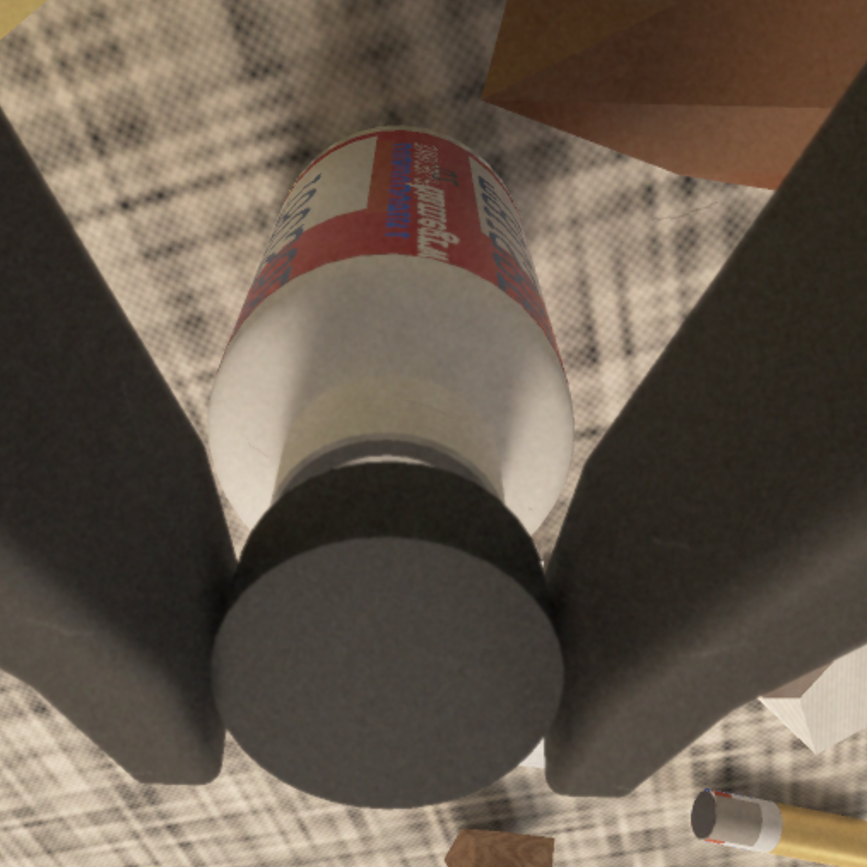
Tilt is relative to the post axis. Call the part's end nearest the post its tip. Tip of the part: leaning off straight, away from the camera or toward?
Away
